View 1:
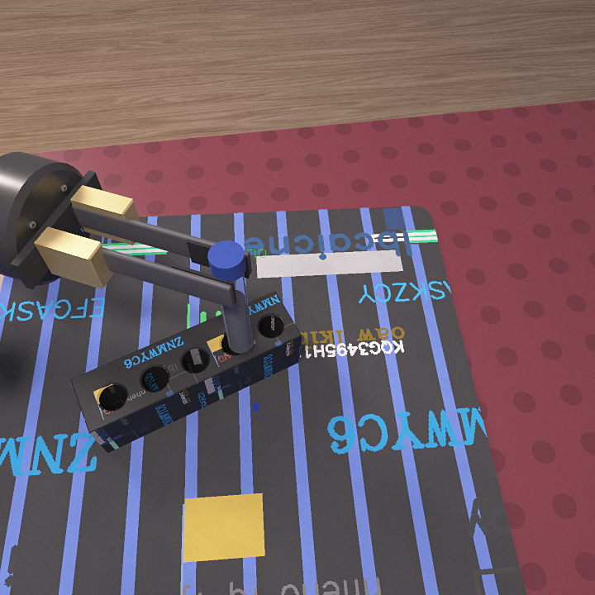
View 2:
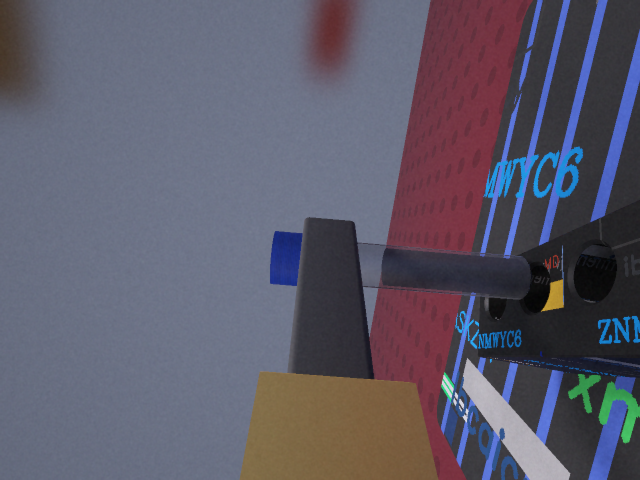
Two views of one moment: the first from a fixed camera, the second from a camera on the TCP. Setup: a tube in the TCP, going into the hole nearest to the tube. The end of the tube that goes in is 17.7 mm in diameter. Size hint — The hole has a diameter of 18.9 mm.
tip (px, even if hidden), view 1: (241, 343)
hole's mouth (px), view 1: (234, 342)
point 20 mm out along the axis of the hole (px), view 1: (232, 330)
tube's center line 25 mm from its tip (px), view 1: (237, 324)
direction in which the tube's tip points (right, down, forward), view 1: [0.01, 0.58, 0.81]
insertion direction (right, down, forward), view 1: [-0.03, 0.51, 0.86]
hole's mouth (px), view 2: (533, 288)
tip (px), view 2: (520, 277)
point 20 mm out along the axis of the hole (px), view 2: (483, 279)
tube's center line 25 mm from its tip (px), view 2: (460, 272)
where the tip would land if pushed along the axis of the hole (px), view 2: (528, 279)
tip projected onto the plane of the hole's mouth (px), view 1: (241, 345)

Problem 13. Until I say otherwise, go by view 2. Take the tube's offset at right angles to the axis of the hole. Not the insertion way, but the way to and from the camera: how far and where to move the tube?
5 mm closer to the camera

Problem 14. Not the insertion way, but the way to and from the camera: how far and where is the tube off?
5 mm too far from the camera

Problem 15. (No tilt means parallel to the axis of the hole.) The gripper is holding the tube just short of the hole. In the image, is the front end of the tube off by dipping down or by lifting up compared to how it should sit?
up

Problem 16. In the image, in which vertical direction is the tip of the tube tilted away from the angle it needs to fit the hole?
Up

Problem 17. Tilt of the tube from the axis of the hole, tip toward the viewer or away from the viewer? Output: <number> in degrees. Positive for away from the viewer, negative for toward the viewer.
1

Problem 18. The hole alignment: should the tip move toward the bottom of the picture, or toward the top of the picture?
down

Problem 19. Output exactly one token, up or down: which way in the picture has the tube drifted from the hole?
up
